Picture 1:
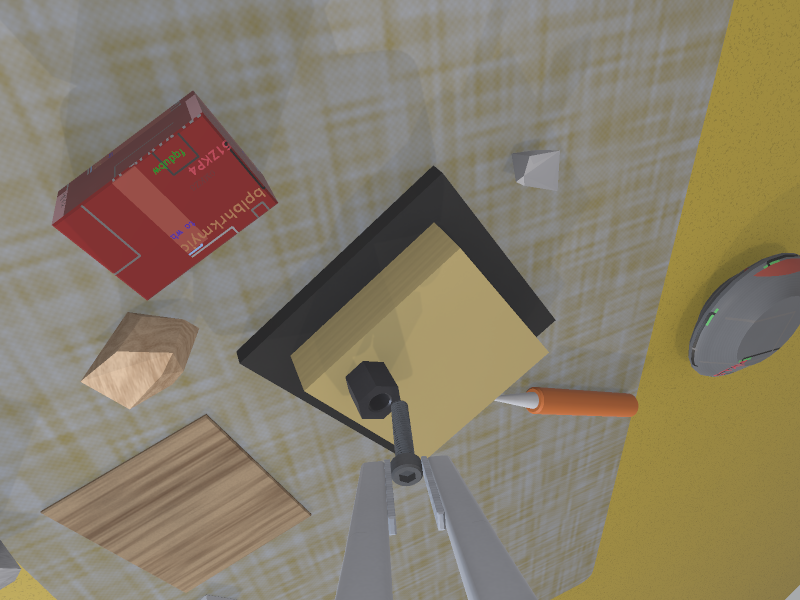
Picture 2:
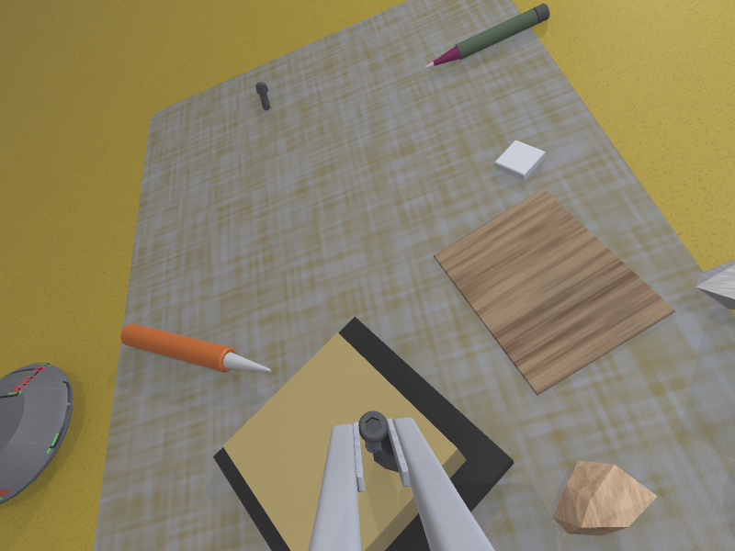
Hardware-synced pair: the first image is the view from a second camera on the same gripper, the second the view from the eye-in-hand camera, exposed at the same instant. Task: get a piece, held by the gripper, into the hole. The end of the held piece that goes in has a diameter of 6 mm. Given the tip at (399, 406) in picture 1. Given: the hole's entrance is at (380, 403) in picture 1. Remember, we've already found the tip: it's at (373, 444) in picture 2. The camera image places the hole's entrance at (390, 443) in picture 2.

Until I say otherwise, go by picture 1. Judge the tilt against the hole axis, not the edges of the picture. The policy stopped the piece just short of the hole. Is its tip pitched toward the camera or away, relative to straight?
Its tip is pitched away from the camera.
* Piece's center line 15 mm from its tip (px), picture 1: (403, 439)
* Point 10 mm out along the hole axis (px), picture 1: (391, 423)
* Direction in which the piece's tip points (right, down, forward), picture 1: [-0.08, -0.52, 0.85]
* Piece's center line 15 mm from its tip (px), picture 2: (373, 435)
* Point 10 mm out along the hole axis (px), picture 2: (382, 437)
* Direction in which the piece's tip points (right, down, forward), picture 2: [0.01, 0.50, 0.86]
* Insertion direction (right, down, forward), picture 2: [0.33, 0.51, 0.79]
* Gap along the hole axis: 4.5 mm
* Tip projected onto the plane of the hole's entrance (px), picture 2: (376, 447)
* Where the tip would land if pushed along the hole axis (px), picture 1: (394, 397)

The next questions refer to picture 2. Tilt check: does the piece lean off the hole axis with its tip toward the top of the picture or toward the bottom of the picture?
Up

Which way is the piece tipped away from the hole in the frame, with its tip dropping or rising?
rising

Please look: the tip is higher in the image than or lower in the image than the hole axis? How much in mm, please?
1.0 mm lower

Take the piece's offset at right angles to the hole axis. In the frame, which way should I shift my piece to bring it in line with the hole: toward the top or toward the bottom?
top
